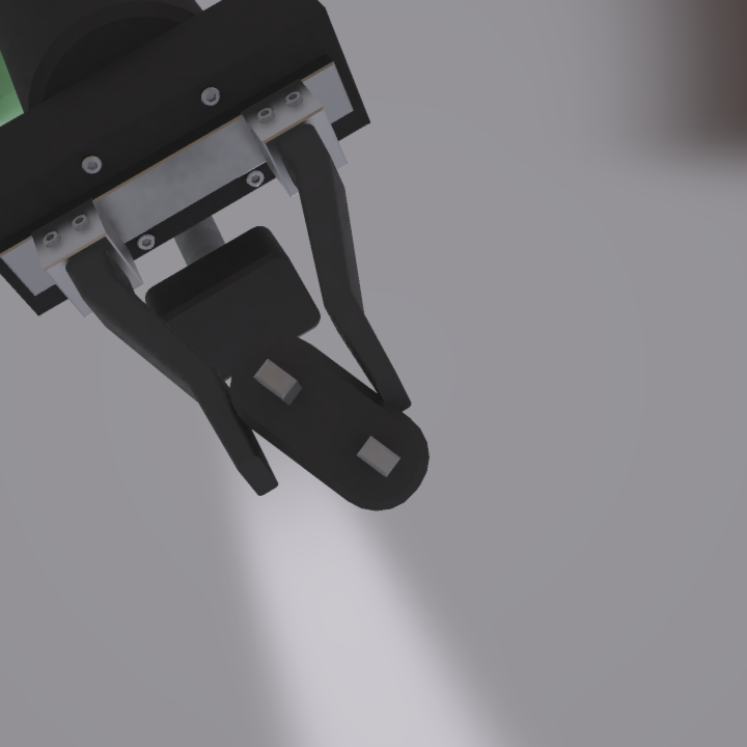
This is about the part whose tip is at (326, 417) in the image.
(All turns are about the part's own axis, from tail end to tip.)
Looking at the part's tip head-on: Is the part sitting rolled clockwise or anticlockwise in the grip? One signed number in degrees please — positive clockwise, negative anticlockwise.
-22.3

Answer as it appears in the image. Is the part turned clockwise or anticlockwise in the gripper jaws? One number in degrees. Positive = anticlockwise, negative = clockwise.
22.3

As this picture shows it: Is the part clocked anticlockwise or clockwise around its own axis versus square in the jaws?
Anticlockwise
